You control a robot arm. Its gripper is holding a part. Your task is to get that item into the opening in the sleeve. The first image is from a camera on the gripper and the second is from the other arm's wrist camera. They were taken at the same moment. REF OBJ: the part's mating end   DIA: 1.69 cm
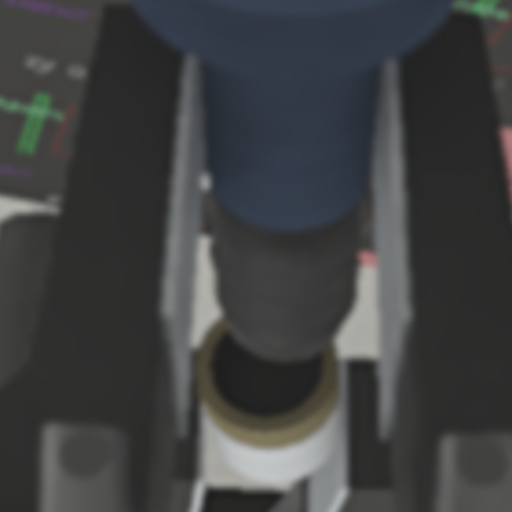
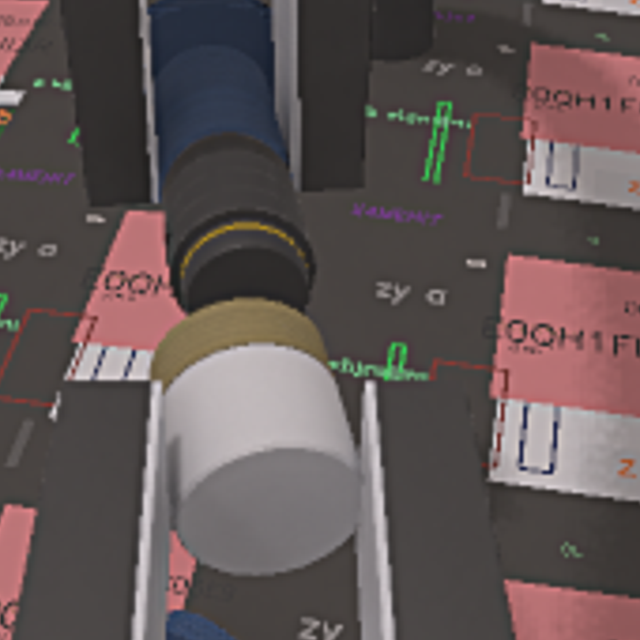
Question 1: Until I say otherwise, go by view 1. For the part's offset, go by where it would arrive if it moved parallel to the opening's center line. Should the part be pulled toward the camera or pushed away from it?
pulled
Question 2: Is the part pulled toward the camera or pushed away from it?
pushed
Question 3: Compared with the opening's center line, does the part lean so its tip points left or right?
left
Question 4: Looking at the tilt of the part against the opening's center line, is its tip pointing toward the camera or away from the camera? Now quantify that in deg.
toward, 7.7°
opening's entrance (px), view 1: [266, 364]
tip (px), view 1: [285, 312]
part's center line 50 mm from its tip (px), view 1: [291, 64]
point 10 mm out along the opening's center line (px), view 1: [261, 337]
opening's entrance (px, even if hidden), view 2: [237, 368]
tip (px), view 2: [247, 300]
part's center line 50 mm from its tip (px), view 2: [217, 138]
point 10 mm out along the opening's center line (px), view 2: [225, 315]
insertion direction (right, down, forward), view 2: [0.17, 0.71, -0.68]
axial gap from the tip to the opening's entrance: 14.5 mm
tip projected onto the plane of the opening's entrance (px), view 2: [267, 374]
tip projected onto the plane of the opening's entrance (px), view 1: [291, 353]
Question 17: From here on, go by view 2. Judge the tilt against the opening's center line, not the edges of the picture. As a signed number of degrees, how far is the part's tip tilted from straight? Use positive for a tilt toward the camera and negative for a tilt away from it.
+8.8°
